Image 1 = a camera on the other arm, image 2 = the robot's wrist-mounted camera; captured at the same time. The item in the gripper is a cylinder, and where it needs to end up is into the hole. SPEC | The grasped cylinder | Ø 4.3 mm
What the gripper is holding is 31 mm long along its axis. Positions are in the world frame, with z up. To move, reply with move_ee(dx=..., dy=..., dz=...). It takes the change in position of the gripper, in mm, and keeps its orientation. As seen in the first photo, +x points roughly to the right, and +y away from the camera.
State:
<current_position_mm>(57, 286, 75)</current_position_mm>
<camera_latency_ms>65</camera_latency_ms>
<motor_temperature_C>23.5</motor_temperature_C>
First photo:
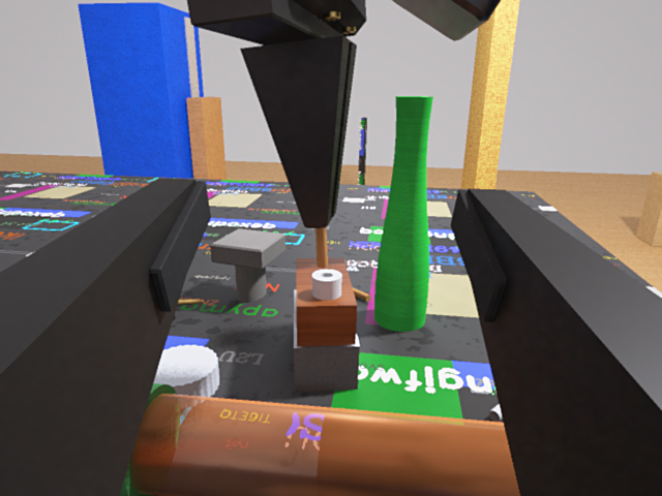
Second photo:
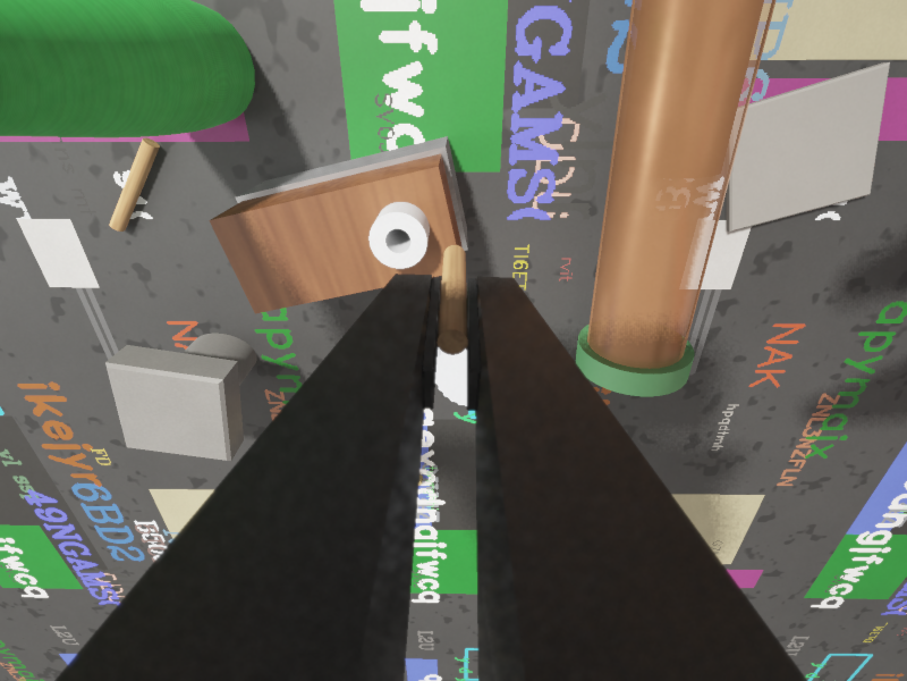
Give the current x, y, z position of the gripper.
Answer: (57, 286, 75)
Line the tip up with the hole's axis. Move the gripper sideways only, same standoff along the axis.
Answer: move_ee(dx=2, dy=12, dz=0)
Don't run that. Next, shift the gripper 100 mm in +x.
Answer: move_ee(dx=100, dy=0, dz=0)
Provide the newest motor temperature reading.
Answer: 23.5 C
